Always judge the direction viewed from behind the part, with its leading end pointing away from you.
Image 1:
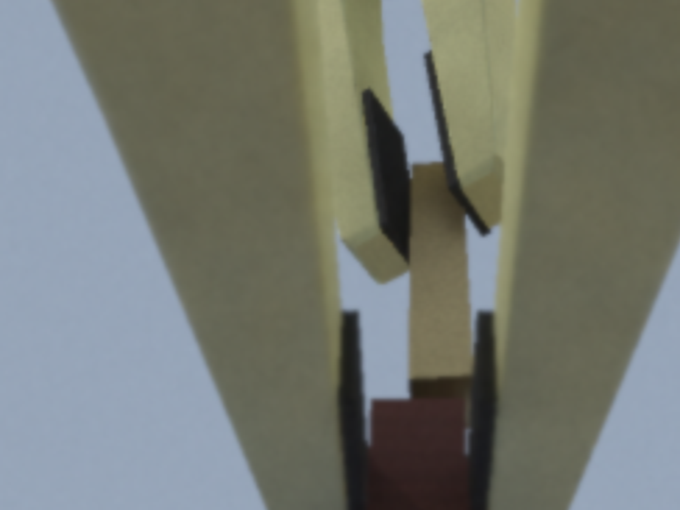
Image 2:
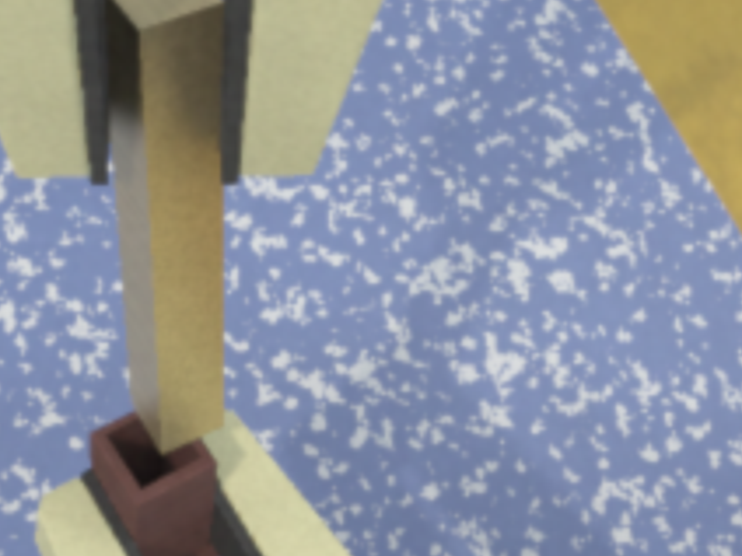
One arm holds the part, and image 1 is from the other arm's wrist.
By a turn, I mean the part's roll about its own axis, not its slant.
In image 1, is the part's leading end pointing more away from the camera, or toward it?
Toward

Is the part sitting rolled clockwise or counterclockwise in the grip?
Counterclockwise

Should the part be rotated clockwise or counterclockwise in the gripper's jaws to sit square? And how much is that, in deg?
Clockwise, 26°
